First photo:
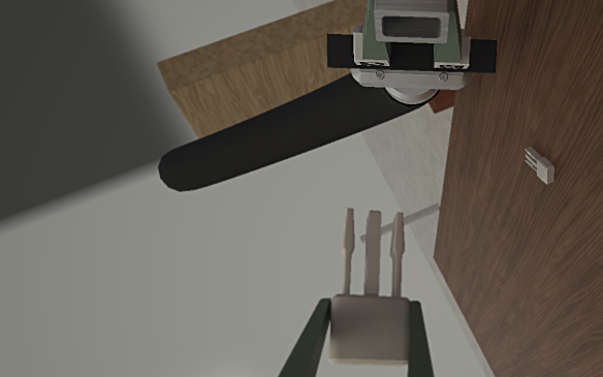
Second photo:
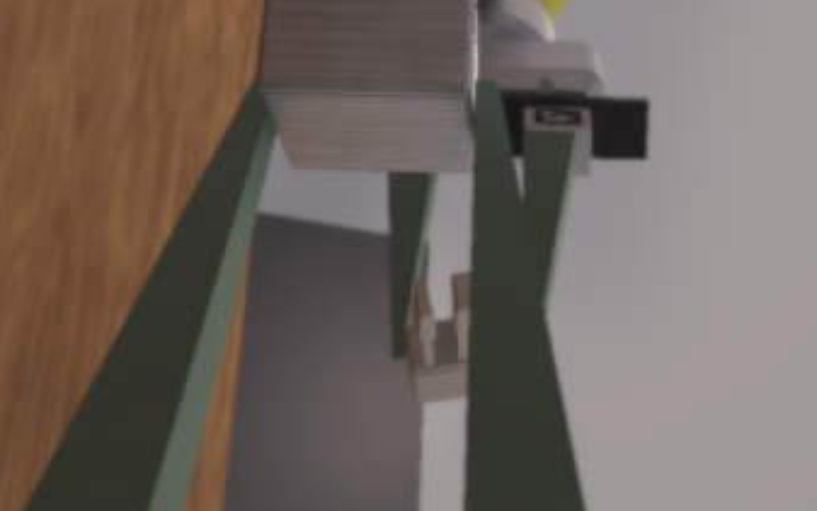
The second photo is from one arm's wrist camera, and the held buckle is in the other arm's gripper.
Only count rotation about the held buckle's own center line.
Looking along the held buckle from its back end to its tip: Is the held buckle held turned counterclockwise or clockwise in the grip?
clockwise

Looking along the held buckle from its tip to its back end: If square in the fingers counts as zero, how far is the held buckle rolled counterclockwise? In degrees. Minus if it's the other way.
10.6
